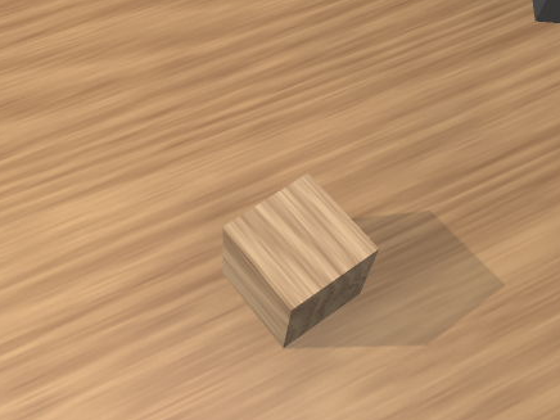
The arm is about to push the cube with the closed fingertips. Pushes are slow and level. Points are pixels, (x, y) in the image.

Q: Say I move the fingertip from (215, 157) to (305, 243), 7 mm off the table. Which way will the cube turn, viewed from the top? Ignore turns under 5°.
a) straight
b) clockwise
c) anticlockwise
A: b
